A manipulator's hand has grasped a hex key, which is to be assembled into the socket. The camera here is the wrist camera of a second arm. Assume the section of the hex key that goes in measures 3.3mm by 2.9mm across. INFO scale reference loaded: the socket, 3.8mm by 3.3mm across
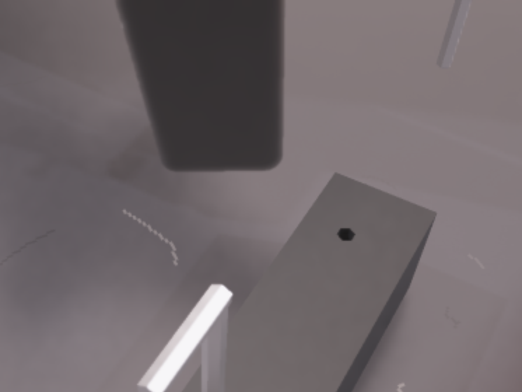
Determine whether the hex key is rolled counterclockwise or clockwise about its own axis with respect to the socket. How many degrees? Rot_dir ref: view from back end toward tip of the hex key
clockwise, 1°
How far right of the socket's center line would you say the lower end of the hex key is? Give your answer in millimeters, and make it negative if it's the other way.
9.8
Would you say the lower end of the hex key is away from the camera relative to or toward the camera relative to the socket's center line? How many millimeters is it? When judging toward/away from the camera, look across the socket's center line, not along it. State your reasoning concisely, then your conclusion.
Tip at (443, 64), socket at (346, 234)
Gap along the axis ≈ 13.5 mm
Pushed straight in, it lands at (427, 115)
Its miss has a component of 133.4 px away from the camera
Scale that way ≈ 3.23 px/mm
Offset = 133.4 / 3.23 = 41.3 mm
Answer: away, 41.3 mm
